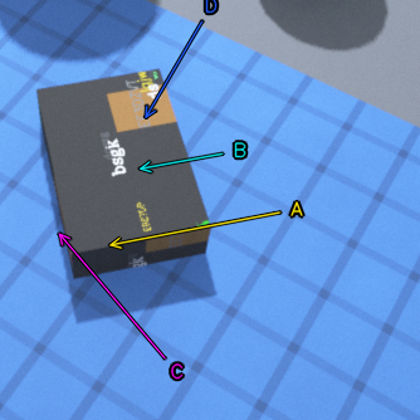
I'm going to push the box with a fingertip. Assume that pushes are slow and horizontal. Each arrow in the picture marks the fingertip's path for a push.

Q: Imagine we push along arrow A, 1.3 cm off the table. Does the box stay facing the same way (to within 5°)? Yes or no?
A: No
